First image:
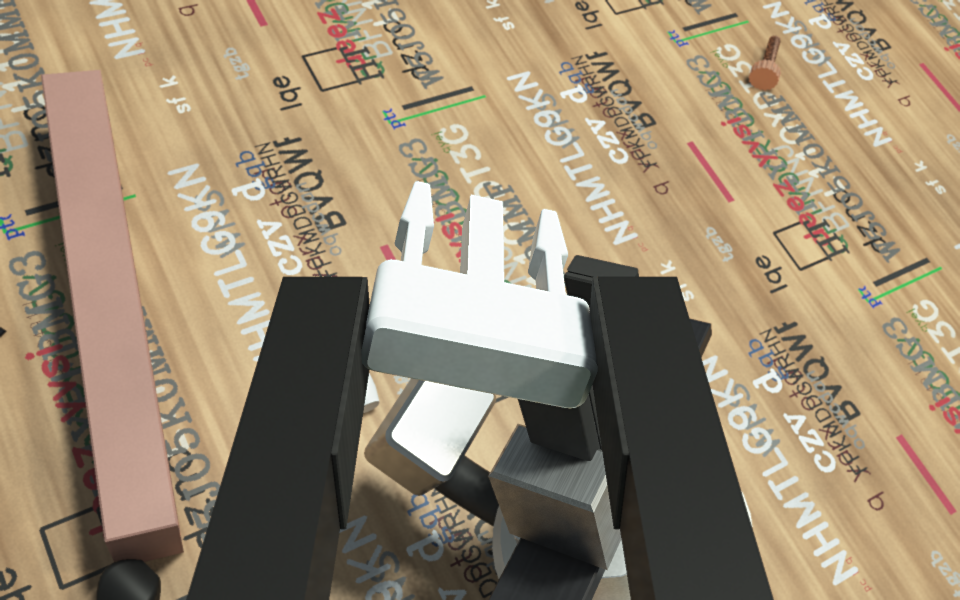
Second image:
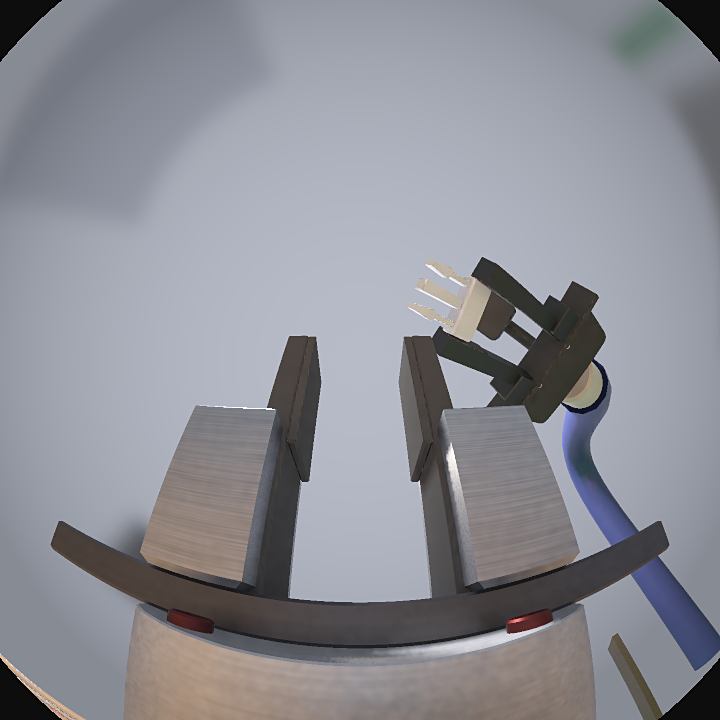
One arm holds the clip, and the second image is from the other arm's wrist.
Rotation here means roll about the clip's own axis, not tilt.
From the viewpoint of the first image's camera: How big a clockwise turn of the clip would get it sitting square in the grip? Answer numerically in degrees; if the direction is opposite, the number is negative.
-14
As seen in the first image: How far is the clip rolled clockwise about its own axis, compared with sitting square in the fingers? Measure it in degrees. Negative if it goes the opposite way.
14
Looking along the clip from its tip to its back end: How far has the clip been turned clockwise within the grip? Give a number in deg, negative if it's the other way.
-14
